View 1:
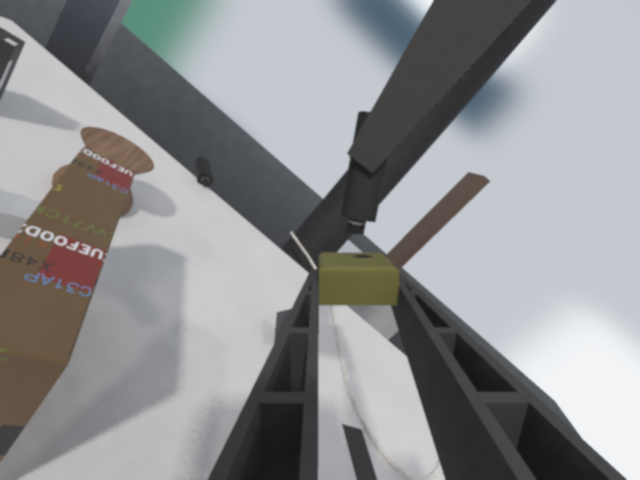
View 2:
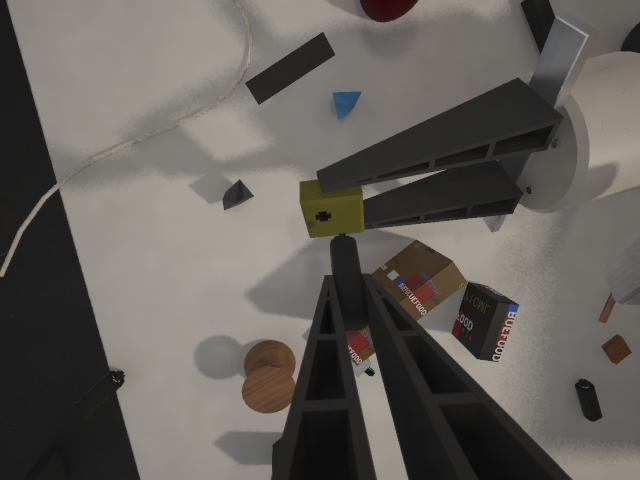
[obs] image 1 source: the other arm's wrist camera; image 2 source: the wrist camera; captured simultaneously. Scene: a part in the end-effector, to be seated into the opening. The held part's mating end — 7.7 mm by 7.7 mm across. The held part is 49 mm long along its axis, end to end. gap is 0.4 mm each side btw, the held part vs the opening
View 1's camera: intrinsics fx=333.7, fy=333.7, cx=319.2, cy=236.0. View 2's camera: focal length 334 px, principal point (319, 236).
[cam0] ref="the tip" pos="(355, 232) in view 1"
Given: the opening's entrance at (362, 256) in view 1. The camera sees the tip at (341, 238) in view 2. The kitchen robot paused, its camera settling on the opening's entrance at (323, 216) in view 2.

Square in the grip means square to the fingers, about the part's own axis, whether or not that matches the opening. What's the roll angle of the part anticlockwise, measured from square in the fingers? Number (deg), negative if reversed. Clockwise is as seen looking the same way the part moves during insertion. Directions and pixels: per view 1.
0
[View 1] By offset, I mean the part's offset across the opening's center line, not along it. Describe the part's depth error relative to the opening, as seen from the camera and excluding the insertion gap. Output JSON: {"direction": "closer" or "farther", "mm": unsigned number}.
{"direction": "closer", "mm": 9}
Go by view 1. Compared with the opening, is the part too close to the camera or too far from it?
Too close
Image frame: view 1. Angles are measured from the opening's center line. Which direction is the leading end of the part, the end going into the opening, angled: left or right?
left
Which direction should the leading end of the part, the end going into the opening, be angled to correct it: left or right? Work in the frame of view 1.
right
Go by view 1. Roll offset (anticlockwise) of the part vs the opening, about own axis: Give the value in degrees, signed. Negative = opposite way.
-8
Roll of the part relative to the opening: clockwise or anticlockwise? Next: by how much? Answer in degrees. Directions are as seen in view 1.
8° clockwise
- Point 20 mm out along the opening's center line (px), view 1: (363, 213)
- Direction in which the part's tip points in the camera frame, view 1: [-0.16, 0.97, 0.17]
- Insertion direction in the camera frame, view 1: [0.00, 0.99, 0.14]
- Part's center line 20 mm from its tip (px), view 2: (345, 268)
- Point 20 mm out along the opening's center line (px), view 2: (325, 247)
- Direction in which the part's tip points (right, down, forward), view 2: [-0.04, -0.71, 0.70]
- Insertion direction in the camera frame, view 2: [-0.04, -0.82, 0.58]
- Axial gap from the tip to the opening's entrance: 12 mm
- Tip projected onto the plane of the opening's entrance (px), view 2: (340, 219)
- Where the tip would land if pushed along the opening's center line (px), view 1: (354, 260)
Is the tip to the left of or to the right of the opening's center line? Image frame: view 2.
Right
